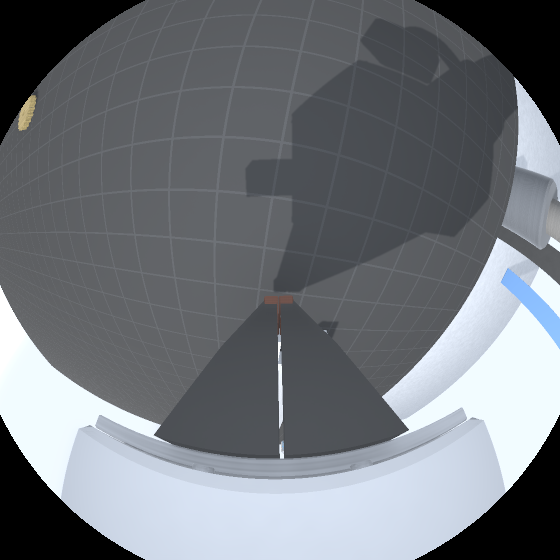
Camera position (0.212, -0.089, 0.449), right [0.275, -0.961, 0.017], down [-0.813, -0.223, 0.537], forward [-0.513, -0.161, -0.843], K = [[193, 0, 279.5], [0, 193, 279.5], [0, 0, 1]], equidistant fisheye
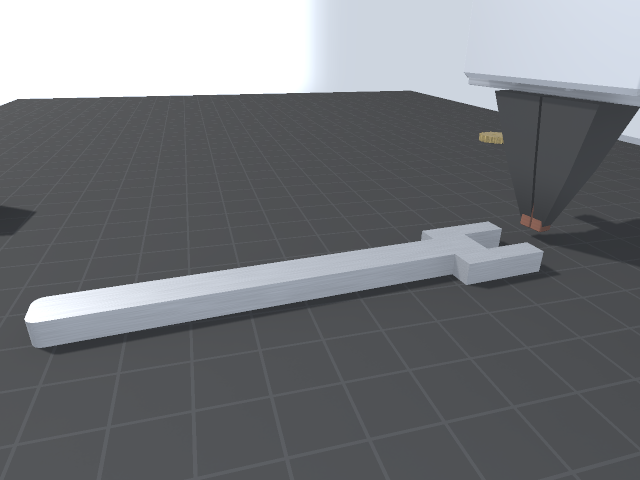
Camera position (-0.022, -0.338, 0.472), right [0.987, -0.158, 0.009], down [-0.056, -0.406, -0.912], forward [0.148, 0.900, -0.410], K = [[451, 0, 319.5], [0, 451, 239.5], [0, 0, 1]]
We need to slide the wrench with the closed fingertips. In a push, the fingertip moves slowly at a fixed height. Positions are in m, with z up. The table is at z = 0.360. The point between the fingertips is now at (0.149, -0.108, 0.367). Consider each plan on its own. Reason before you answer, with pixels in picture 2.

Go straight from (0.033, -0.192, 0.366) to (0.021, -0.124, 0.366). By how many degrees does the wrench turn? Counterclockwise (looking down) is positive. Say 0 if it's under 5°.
Center of mass: (333, 273)
Path: (395, 323) to (333, 252)
Looking along the push, its line passes 0.008 m right of the center of mass.
Pushing on the right turns it counterclockwise.
Answer: 17

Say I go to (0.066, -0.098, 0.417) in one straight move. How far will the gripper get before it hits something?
Path of the gripper's tip: (534, 227) to (406, 146)
Height above the table: 0.007 m to 0.057 m
Nothing is in the way.
Answer: All the way
